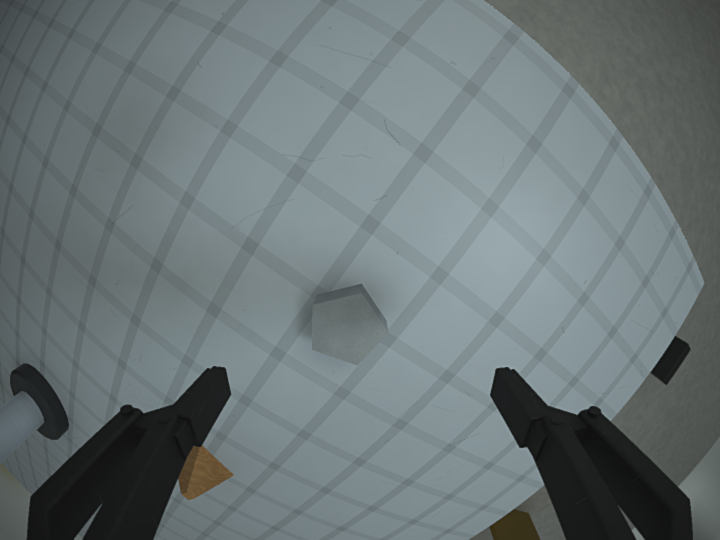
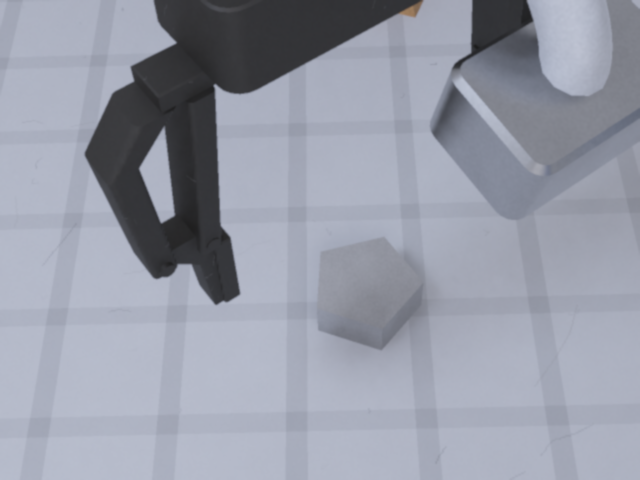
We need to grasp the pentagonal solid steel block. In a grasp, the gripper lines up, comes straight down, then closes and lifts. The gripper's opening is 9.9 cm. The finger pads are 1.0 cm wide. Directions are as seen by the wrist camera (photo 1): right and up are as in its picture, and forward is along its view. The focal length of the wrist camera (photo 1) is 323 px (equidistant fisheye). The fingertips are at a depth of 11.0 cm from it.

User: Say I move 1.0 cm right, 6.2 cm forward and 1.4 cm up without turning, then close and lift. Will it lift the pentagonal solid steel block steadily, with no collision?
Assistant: Yes
